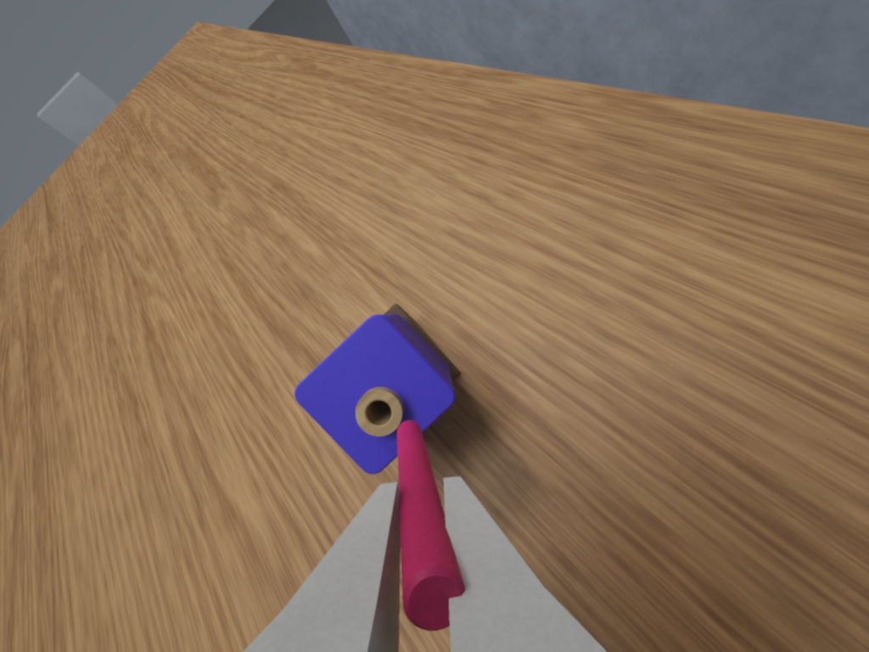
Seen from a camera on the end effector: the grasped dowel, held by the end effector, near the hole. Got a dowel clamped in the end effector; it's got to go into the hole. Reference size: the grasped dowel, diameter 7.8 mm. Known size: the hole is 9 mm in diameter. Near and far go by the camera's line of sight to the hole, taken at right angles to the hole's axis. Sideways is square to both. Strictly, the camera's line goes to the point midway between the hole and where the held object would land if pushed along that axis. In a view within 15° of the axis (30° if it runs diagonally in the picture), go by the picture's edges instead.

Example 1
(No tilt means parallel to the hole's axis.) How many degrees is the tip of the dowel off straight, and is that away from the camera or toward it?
4.7°, away from the camera
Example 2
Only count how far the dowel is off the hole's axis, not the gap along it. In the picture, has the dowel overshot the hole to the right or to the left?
It has overshot to the right.
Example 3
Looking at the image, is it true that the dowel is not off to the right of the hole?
No
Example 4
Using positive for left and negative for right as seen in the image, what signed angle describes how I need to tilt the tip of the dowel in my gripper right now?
-4.6°
